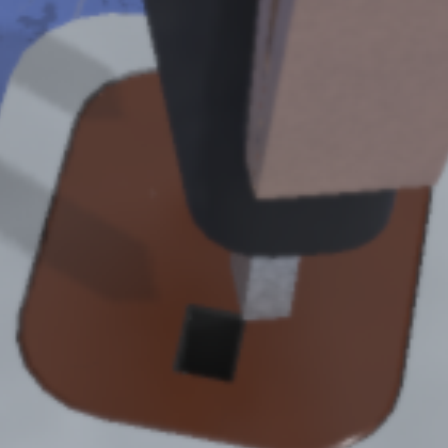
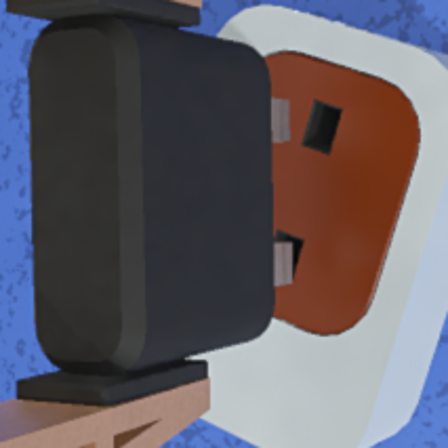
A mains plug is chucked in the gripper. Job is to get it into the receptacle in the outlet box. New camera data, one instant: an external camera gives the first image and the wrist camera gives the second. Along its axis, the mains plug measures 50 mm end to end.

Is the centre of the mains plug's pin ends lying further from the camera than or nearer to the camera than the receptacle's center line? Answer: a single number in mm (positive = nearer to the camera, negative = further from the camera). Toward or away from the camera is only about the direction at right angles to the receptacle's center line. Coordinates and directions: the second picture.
-0.1
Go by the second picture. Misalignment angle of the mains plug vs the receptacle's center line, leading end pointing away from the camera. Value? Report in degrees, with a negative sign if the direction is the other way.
0
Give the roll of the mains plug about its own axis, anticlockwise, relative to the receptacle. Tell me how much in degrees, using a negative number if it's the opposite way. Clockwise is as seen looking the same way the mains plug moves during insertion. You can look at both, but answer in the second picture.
20
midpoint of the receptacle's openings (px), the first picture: [230, 248]
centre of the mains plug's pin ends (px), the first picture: [236, 196]
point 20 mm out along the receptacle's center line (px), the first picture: [250, 99]
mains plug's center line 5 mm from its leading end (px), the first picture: [241, 159]
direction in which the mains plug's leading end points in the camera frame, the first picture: [-0.03, 0.65, 0.76]
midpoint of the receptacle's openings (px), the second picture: [302, 192]
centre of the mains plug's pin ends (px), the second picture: [281, 192]
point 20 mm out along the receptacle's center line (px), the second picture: [238, 194]
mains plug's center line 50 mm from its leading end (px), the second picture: [75, 196]
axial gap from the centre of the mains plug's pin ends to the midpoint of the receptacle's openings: 7.1 mm
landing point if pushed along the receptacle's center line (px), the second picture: [302, 191]
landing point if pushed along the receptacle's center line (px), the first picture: [229, 247]
